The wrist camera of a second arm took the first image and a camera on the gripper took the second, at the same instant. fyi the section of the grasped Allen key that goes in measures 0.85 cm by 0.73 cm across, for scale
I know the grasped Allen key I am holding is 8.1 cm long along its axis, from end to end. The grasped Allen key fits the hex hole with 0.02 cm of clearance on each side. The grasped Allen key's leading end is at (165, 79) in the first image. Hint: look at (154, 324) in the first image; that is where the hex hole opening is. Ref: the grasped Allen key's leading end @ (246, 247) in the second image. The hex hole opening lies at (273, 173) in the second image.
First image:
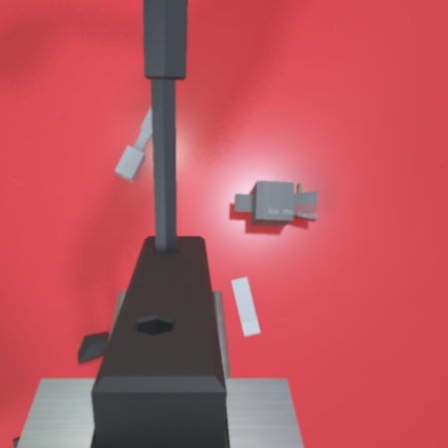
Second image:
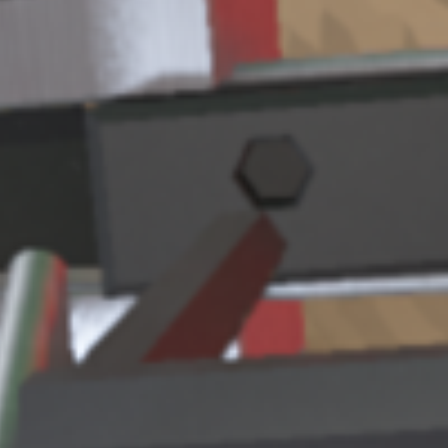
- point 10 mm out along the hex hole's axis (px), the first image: (153, 283)
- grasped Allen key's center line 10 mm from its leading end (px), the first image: (165, 13)
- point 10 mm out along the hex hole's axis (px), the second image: (270, 179)
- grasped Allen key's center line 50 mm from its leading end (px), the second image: (170, 346)
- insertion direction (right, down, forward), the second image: [0.00, -0.16, 0.99]
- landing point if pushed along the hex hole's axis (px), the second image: (266, 201)
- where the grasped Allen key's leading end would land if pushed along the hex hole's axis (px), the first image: (169, 327)
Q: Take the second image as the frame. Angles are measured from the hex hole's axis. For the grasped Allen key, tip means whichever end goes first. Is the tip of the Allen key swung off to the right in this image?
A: Yes.
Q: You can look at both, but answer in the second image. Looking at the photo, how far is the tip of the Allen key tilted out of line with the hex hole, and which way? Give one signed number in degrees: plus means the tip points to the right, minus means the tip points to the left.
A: 4°
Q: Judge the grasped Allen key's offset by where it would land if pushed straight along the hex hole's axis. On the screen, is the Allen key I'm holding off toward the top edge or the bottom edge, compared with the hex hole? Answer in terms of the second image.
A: bottom
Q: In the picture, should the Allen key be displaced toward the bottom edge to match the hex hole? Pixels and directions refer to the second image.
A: No
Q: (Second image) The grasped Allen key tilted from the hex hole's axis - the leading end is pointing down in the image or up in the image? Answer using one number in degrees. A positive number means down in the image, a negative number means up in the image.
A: -2
